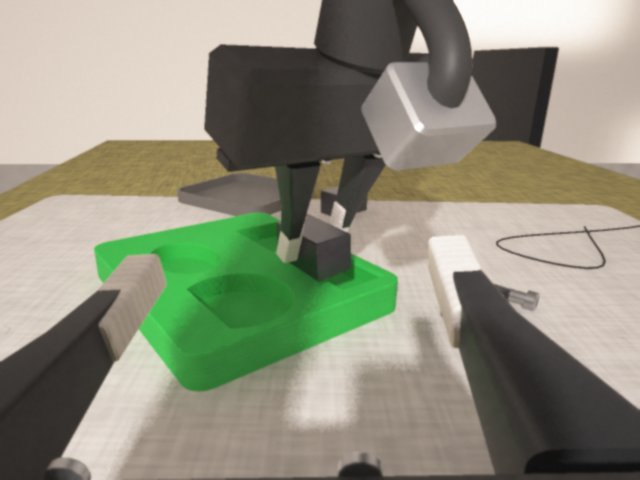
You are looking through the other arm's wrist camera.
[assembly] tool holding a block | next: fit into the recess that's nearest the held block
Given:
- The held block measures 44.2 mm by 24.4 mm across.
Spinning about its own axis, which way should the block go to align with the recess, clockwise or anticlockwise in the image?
It should go anticlockwise.
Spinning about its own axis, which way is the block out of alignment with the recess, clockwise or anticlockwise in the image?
It's out clockwise.
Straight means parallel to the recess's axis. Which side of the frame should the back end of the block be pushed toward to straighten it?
Right
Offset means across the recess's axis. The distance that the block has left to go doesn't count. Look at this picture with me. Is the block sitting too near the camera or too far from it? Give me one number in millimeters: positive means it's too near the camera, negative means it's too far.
+11 mm
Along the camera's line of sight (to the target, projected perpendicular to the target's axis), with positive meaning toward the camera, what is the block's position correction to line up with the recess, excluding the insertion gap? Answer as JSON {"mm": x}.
{"mm": -11}
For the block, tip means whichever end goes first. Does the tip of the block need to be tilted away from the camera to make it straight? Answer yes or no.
no
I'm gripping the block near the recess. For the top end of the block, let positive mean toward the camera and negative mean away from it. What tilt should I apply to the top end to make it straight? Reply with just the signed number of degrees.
-3
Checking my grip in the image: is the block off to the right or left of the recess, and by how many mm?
Left, 14 mm
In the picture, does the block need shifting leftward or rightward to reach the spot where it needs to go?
It needs shifting rightward.
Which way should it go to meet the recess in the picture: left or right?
Right
